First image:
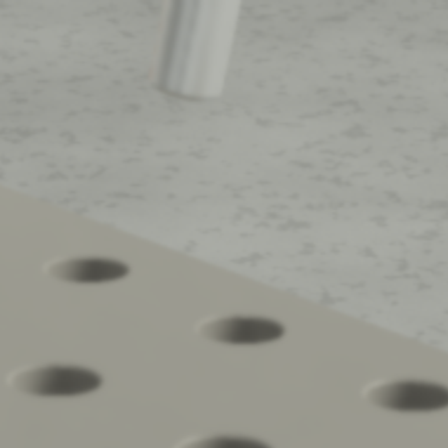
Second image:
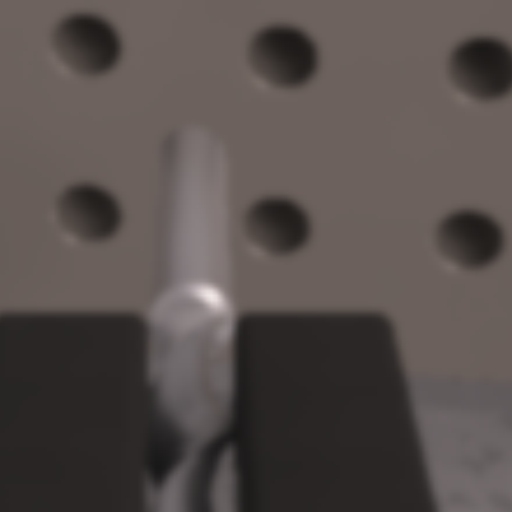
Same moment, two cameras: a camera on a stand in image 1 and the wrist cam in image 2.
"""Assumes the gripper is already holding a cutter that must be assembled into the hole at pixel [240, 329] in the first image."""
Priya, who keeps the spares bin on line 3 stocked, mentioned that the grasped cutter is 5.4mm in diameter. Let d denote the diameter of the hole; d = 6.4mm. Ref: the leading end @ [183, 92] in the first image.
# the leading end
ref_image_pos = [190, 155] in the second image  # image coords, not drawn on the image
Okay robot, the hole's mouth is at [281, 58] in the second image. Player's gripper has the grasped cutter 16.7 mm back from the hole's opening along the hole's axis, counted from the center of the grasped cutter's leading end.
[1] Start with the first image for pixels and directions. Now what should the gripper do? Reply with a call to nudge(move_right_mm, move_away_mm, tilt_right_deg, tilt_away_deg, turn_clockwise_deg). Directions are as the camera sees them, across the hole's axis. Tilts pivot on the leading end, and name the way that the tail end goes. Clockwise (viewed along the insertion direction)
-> nudge(4.6, -4.4, -11, -2, 0)
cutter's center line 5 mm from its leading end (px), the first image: [197, 26]
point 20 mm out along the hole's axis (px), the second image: [267, 178]
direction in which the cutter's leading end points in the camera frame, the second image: [0.00, -0.22, 0.98]
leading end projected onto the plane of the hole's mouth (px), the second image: [210, 58]
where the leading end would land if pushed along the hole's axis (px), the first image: [179, 308]
